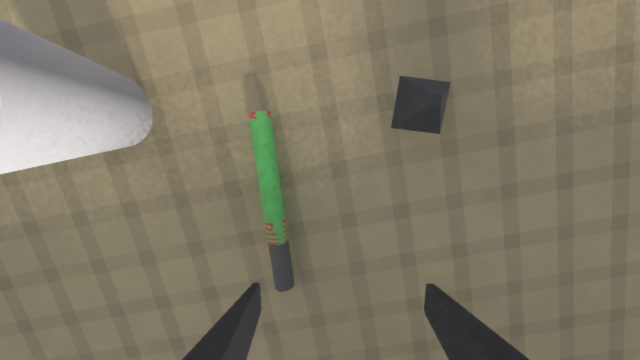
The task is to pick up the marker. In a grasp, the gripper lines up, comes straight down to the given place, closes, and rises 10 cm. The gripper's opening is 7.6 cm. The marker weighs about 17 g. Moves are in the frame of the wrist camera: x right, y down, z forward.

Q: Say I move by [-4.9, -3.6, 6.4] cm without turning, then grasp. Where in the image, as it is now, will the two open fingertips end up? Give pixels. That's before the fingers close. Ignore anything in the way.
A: [216, 205] and [319, 205]

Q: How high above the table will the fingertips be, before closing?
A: 1.9 cm

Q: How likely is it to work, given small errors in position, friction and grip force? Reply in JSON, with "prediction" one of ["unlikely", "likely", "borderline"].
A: {"prediction": "unlikely"}
